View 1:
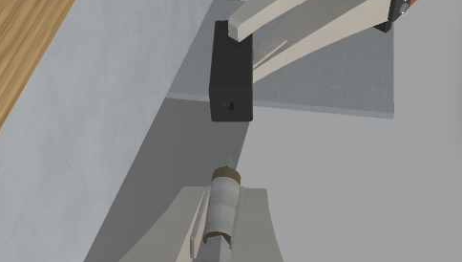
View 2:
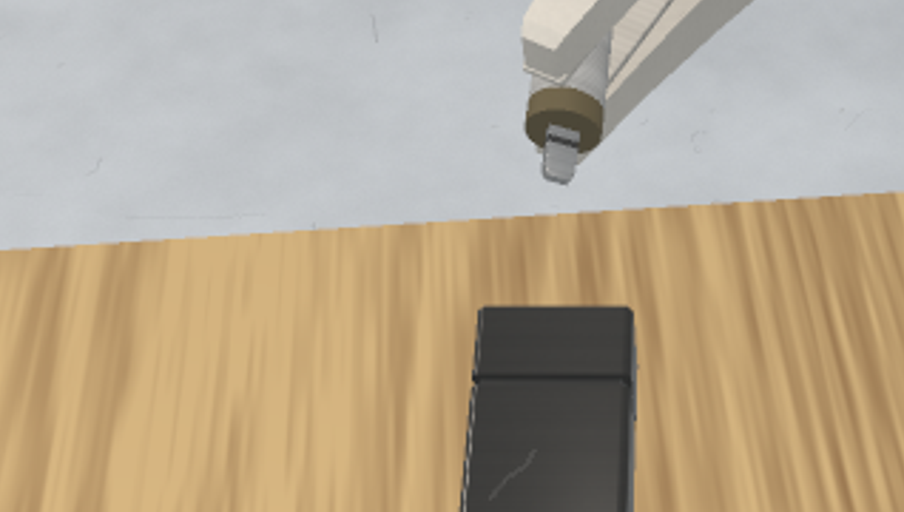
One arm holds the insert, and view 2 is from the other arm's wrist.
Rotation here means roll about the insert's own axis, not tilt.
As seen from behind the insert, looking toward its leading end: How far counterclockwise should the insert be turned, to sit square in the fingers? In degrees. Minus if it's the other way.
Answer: -22
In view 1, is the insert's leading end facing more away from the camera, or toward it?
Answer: Away
